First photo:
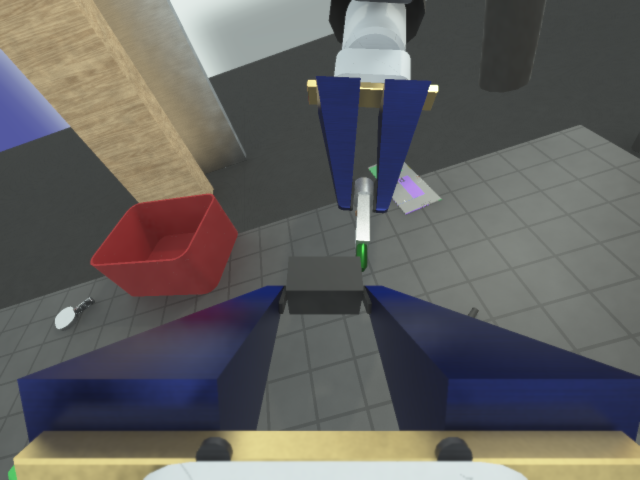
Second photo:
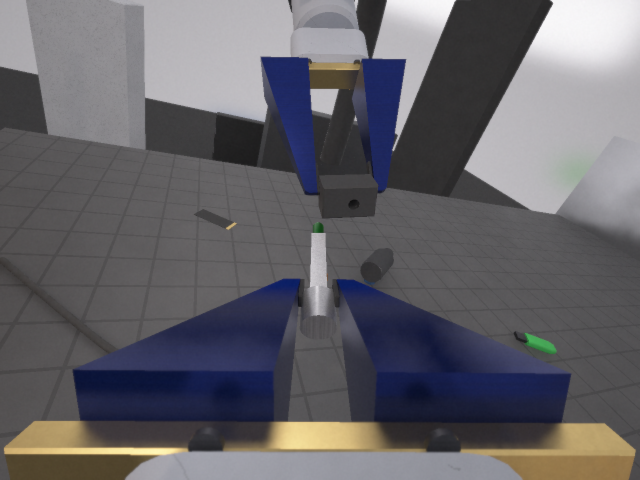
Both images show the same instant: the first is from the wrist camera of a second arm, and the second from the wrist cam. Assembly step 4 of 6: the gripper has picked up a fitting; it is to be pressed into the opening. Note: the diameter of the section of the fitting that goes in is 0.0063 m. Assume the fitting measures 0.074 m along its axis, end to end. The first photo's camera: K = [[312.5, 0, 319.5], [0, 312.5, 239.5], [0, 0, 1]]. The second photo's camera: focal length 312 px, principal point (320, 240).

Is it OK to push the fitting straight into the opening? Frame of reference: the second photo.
No. Swing the fitting's rear end 7° right, pivoting on its tip. Shift the fitting 23.3 mm right and 0.8 mm towards the camera. Then guide it straight in.
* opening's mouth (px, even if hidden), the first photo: (319, 269)
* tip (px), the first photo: (361, 269)
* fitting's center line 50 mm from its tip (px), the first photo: (362, 208)
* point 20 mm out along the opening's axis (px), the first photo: (319, 238)
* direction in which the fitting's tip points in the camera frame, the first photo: [-0.11, 0.71, -0.70]
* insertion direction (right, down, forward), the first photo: [0.00, 0.75, -0.66]
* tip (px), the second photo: (318, 224)
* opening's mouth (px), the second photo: (353, 204)
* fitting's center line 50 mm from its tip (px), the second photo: (318, 285)
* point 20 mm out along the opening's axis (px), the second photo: (361, 221)
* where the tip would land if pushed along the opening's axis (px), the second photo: (317, 219)
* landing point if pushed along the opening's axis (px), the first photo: (362, 280)
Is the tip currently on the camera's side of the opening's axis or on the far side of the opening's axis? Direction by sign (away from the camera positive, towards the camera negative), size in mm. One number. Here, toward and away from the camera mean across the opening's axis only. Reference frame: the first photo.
10.5
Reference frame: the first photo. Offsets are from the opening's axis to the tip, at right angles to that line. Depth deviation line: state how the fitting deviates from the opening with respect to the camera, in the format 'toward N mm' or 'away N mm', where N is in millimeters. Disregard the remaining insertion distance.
away 10.5 mm
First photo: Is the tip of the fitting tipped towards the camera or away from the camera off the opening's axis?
towards
